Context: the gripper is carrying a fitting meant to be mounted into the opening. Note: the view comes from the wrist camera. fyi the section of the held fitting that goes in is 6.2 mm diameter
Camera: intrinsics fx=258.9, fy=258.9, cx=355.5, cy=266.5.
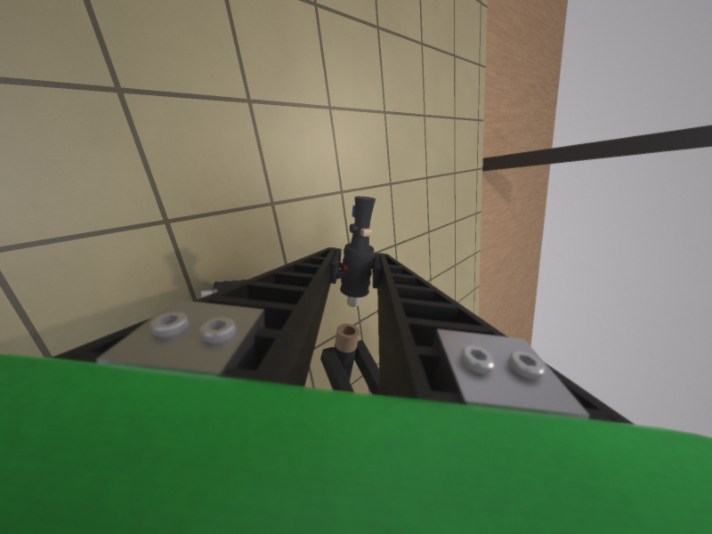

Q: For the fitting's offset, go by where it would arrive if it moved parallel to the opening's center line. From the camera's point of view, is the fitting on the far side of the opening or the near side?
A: The far side
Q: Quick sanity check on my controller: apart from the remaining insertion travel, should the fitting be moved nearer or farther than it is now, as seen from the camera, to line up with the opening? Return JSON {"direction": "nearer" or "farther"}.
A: {"direction": "nearer"}
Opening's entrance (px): (348, 330)
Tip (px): (353, 303)
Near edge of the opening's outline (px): (347, 335)
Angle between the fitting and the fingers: 90 deg
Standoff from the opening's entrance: 10.6 mm
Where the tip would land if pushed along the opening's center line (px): (349, 321)
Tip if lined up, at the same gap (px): (351, 312)
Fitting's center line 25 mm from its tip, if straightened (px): (361, 257)
